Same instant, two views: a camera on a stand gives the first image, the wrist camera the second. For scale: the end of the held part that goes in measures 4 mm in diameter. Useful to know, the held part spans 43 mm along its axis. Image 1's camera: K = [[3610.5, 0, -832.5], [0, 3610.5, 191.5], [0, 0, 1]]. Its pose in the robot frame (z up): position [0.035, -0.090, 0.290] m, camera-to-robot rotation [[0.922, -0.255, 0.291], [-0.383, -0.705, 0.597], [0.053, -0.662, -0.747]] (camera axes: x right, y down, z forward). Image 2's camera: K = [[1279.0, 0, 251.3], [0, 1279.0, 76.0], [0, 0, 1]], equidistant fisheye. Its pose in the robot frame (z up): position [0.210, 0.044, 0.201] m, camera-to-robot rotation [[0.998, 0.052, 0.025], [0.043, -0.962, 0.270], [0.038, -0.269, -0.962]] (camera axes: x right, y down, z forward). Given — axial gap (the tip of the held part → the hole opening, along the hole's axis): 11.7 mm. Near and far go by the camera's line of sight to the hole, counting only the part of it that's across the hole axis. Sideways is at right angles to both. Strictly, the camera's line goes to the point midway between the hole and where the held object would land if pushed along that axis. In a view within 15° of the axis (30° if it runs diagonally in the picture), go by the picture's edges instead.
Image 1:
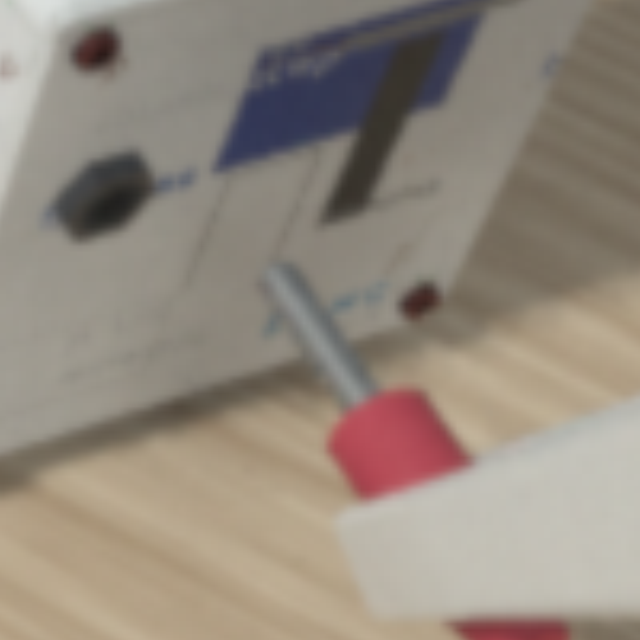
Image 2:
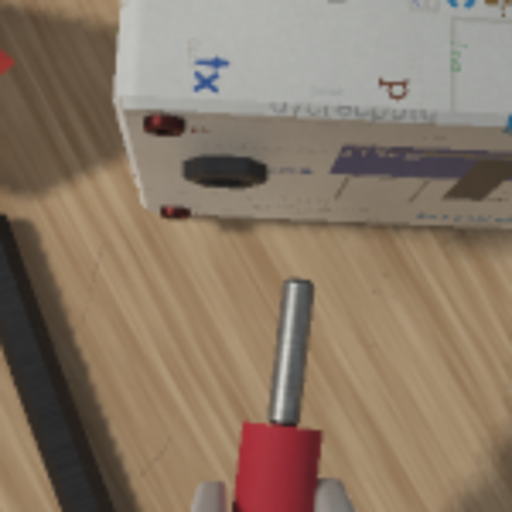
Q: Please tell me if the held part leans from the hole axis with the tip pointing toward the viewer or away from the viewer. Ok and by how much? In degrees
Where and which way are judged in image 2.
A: 0°
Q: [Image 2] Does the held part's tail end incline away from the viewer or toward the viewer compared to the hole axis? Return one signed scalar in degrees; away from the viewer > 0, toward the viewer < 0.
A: 0
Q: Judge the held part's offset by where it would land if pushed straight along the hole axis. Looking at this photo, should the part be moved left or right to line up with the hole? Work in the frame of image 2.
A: It should be moved left.
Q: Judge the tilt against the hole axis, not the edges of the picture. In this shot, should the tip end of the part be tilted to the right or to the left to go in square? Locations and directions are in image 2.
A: It should be tilted to the left.
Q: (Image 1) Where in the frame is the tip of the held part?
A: (273, 272)
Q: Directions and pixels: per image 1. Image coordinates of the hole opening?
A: (113, 207)
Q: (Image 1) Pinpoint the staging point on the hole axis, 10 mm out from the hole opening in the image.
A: (173, 285)
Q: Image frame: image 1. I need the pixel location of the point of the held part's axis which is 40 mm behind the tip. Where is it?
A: (514, 623)
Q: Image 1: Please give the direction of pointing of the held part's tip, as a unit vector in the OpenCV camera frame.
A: [-0.32, -0.72, 0.62]
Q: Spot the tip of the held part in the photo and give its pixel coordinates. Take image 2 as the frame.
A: (299, 280)
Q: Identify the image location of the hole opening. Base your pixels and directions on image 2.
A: (224, 182)
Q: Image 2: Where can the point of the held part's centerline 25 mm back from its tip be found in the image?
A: (276, 483)
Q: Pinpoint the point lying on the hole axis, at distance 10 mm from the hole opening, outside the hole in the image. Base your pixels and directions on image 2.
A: (220, 262)
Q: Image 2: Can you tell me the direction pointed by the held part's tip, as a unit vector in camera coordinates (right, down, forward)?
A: [0.12, -0.96, 0.27]
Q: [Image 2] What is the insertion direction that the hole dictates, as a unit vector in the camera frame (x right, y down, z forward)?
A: [0.04, -0.96, 0.27]
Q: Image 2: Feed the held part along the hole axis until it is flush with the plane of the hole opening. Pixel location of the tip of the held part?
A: (302, 186)
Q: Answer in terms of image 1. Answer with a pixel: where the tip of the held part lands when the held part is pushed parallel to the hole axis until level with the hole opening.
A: (201, 181)
